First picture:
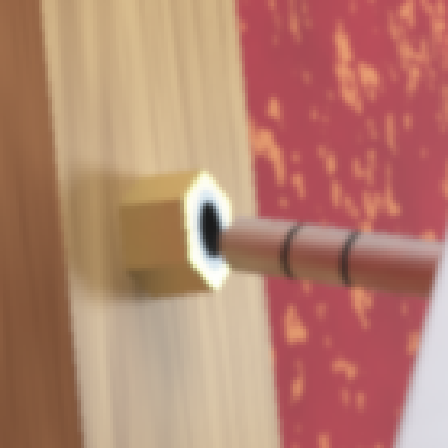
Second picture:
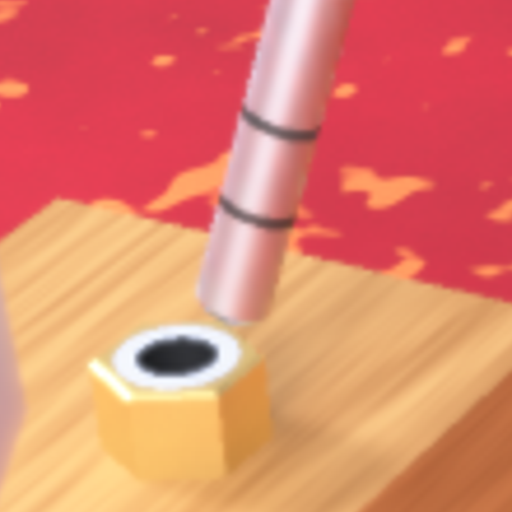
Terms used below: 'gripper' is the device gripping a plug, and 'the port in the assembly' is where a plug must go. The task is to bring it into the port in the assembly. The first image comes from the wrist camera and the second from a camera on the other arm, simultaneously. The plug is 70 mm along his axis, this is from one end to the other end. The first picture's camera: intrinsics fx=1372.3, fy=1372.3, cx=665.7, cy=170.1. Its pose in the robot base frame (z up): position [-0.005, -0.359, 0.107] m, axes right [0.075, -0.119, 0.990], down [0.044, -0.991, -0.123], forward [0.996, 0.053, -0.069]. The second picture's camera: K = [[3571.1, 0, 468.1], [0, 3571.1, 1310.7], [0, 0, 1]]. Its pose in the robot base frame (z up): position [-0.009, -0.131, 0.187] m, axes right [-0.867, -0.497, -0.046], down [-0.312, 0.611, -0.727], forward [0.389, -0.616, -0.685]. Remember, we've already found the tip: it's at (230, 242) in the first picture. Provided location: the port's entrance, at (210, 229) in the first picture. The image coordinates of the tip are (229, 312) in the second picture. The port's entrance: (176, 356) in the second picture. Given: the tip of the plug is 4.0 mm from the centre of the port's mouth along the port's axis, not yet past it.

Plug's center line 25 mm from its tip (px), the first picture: (423, 268)
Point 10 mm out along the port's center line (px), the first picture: (292, 219)
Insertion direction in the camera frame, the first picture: [-0.99, 0.12, 0.07]
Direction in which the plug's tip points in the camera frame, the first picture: [-0.94, -0.09, 0.32]
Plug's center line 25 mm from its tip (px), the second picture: (307, 20)
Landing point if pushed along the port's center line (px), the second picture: (234, 357)
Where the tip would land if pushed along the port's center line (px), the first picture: (196, 247)
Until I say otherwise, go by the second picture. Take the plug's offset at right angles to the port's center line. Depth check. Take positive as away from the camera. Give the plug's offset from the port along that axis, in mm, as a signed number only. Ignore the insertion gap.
-1.0
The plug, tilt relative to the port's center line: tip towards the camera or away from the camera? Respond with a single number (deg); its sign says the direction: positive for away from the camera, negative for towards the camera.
-2
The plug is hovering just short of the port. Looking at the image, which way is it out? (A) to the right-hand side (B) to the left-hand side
A
